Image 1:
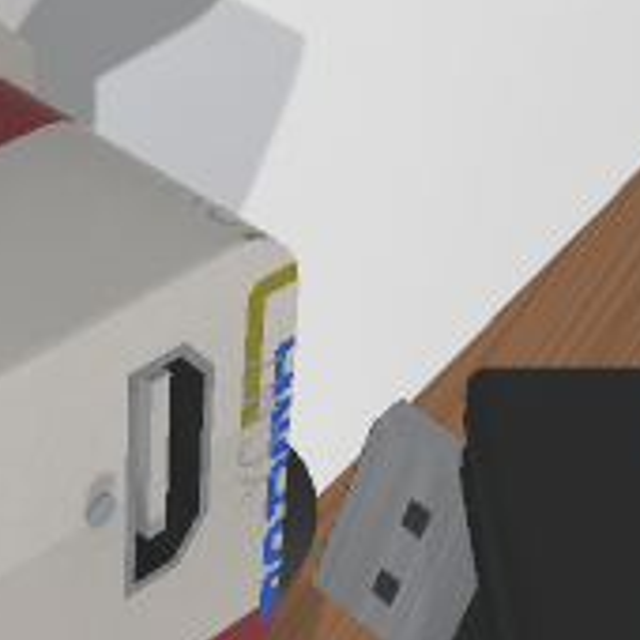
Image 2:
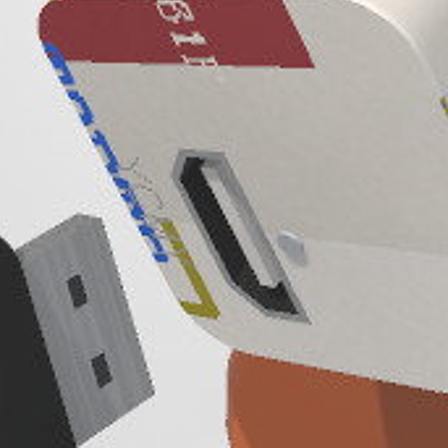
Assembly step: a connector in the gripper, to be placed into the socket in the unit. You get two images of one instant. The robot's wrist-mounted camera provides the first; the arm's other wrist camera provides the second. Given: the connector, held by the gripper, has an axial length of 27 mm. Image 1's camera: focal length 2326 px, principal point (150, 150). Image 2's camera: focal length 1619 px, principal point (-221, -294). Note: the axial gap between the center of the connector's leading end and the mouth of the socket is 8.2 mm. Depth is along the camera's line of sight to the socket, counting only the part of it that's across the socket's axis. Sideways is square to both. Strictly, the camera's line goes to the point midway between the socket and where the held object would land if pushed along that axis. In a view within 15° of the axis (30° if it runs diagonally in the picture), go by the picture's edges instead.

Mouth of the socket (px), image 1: (169, 464)
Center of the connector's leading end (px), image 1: (362, 482)
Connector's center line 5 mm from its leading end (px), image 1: (435, 538)
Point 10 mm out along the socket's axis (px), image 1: (302, 558)
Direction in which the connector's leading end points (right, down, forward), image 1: [-0.74, -0.55, 0.37]
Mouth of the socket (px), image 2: (232, 234)
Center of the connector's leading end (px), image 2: (110, 299)
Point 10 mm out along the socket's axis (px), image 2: (164, 326)
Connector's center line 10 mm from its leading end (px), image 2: (12, 360)
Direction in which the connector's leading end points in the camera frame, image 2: [0.82, -0.26, 0.51]
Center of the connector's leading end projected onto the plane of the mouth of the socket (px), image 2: (166, 227)
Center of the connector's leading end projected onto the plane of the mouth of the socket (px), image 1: (253, 410)
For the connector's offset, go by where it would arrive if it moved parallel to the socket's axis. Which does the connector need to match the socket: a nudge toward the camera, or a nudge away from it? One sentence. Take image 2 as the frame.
It needs a nudge toward the camera.
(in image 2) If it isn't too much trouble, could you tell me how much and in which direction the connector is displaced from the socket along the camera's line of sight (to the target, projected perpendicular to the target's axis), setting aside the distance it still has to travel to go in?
5 mm away from the camera
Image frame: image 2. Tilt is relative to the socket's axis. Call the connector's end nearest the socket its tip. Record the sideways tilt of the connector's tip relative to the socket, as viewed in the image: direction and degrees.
Right, 15°
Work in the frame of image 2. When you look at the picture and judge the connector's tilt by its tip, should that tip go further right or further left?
The tip should go further left.
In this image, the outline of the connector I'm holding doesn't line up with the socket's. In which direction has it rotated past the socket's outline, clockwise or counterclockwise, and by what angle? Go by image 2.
Counterclockwise, 2°.
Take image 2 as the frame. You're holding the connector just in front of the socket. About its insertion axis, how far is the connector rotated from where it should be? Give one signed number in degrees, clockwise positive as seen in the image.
-2°
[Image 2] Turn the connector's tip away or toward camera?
toward
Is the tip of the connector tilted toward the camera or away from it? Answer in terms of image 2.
away
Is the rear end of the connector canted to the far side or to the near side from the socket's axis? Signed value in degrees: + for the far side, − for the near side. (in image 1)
15
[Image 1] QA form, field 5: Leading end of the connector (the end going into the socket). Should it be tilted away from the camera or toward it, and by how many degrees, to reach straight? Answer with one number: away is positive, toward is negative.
15°
